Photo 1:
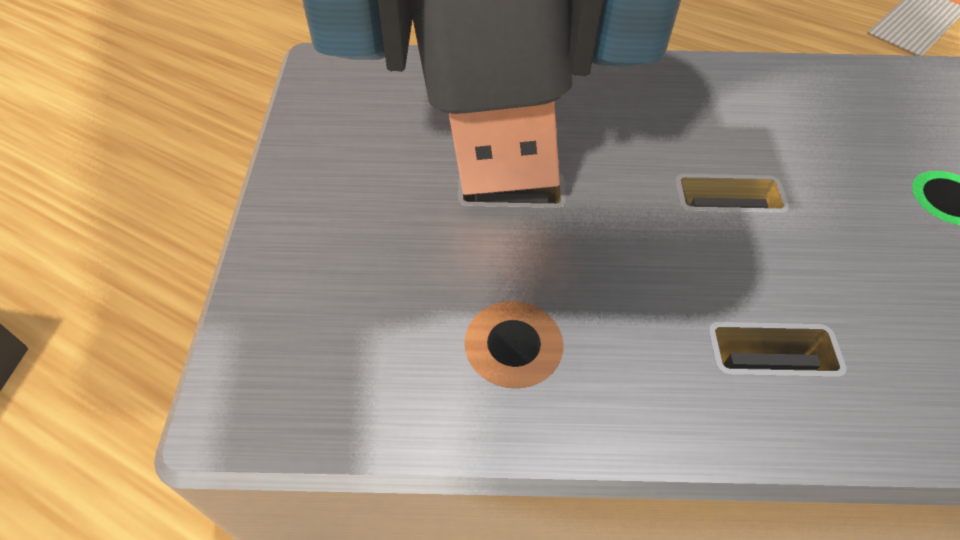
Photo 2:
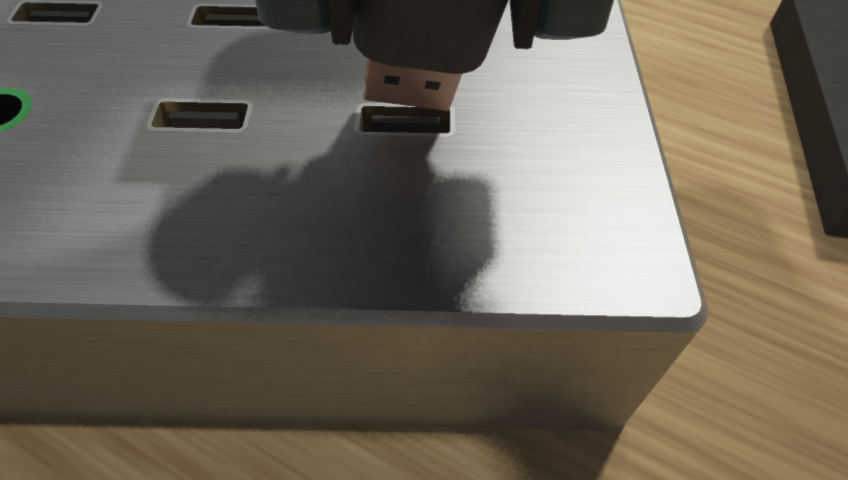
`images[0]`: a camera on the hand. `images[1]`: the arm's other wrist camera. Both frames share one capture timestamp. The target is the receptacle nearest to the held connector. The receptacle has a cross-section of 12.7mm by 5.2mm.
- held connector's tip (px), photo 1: (511,182)
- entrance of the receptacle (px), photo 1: (511,188)
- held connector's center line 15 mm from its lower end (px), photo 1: (497,66)
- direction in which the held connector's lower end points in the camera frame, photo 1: [0.13, 0.77, 0.62]
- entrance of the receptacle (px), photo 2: (405,119)
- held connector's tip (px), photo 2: (407,92)
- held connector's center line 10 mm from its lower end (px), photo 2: (418,47)
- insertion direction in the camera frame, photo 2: [-0.01, 0.58, 0.81]
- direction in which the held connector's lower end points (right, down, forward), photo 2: [-0.15, 0.34, 0.93]
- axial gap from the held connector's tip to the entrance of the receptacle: 3 mm
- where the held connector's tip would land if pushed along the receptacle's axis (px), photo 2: (407,110)
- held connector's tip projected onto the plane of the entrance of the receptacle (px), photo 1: (509,199)

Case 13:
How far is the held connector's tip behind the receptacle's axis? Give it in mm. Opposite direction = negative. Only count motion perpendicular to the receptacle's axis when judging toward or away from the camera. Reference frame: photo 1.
-2

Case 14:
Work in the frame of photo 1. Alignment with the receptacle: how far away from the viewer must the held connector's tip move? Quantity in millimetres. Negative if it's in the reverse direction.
2

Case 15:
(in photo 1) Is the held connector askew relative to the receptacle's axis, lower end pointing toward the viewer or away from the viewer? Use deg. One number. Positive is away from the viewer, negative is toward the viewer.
-14.7

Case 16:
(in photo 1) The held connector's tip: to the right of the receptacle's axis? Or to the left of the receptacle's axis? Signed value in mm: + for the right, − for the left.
0

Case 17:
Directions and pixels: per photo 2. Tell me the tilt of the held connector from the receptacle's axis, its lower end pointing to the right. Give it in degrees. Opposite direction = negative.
-7.9

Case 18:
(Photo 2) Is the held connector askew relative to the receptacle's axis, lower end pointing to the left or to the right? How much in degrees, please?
left, 7.9 deg
